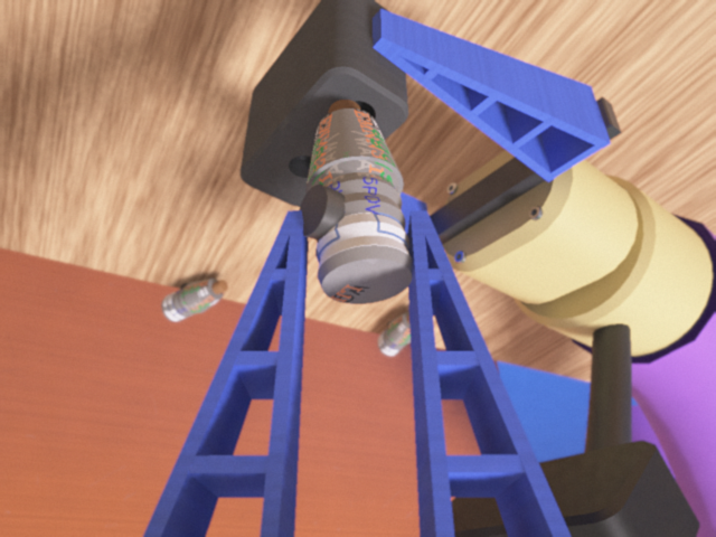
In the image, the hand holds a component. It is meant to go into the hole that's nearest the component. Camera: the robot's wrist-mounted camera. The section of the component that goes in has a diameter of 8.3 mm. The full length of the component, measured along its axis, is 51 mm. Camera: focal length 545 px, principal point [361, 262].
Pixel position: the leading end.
[344, 111]
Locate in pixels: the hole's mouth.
[357, 115]
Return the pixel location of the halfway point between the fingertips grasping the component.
[357, 227]
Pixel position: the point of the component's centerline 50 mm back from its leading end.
[366, 280]
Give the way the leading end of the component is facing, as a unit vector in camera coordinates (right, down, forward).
[-0.11, -0.85, 0.52]
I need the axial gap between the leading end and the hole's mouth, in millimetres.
1 mm
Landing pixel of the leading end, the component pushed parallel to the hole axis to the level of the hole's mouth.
[344, 109]
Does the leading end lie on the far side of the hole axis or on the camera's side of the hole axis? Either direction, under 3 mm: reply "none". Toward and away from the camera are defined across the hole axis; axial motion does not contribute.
none
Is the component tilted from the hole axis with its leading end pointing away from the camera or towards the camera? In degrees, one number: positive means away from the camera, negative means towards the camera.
-1
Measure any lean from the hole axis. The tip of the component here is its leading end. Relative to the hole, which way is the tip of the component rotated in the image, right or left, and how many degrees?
Left, 6 degrees
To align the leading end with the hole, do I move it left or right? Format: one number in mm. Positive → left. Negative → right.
-3
